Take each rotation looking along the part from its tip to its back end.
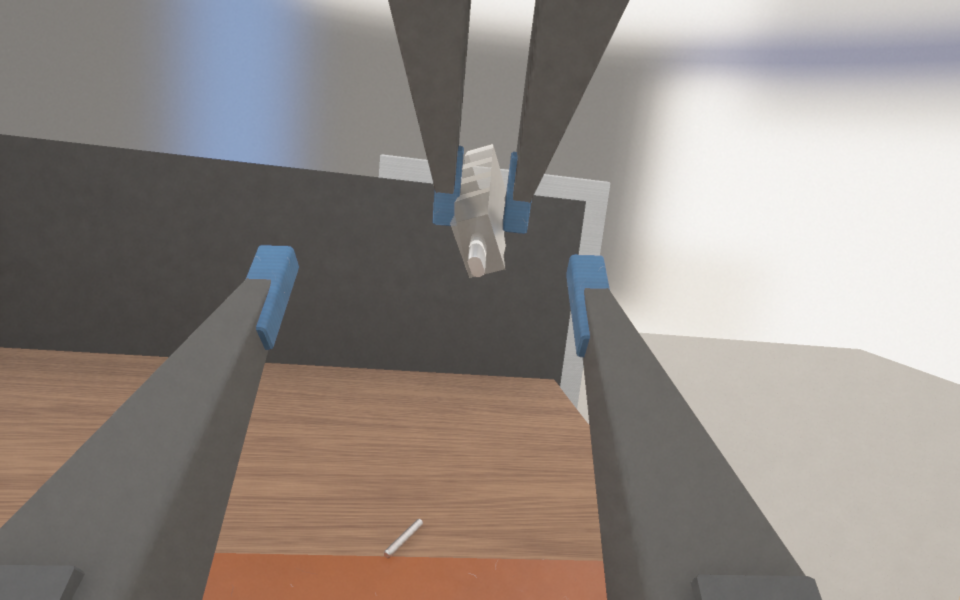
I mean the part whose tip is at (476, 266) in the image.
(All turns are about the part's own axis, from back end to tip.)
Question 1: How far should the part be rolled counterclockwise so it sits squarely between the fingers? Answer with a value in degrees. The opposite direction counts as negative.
-22.4

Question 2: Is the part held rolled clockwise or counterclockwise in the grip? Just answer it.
Counterclockwise

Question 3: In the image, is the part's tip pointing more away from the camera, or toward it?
Toward
